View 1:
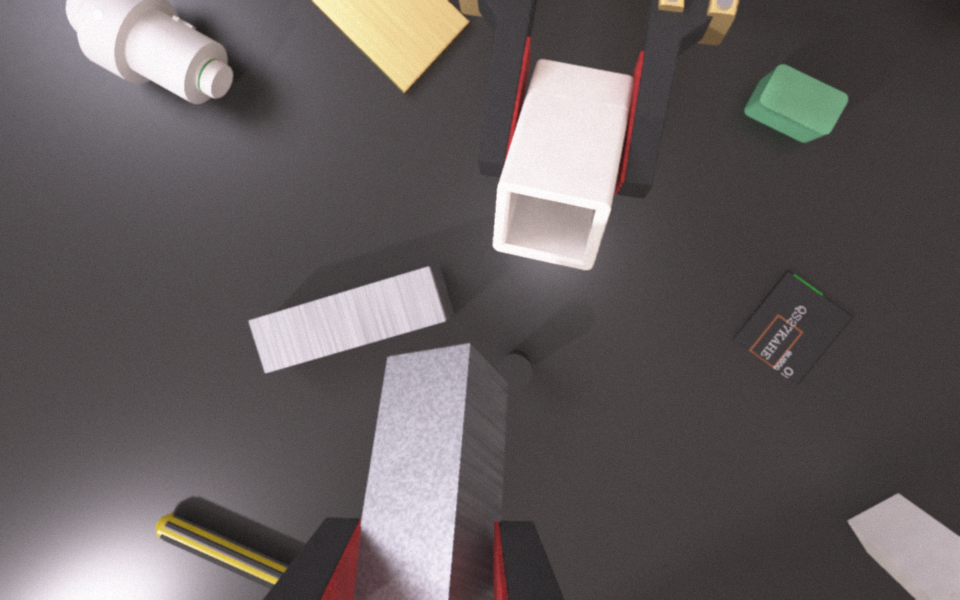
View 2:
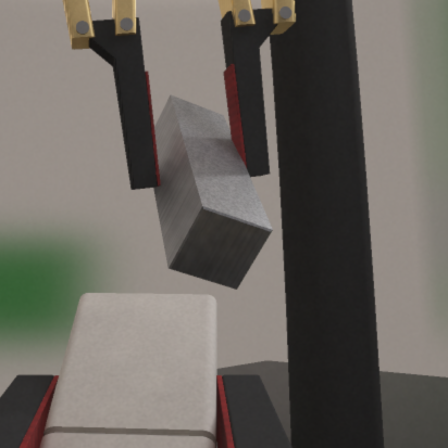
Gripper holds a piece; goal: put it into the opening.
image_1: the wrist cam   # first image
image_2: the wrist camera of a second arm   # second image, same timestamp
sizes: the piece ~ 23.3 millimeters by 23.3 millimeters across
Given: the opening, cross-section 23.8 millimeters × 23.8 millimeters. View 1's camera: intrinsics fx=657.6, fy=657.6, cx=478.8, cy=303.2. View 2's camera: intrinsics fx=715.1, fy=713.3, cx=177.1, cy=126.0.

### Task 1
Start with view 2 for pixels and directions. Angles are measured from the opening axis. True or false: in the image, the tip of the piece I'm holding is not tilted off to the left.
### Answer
True
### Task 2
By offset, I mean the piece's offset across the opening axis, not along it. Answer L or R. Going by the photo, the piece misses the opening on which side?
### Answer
R
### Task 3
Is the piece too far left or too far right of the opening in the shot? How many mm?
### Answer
Right, 16.7 mm
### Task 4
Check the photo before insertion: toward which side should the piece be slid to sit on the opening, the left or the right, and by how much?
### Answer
The left, 16.7 mm
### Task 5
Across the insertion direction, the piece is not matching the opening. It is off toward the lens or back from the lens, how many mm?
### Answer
Back from the lens, 5.4 mm.
